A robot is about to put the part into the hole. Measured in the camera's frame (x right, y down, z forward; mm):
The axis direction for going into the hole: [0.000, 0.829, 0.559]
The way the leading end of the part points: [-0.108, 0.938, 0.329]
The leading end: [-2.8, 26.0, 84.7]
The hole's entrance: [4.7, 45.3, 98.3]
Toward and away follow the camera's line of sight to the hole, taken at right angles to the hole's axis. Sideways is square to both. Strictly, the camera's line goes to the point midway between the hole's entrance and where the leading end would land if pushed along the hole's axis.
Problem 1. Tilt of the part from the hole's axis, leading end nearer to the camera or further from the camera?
nearer
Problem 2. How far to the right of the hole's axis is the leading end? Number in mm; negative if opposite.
-7.5
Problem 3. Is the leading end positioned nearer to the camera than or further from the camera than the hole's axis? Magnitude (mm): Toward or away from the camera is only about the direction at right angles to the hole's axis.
0.6 mm nearer
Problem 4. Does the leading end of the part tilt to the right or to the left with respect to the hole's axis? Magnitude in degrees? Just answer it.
6° left
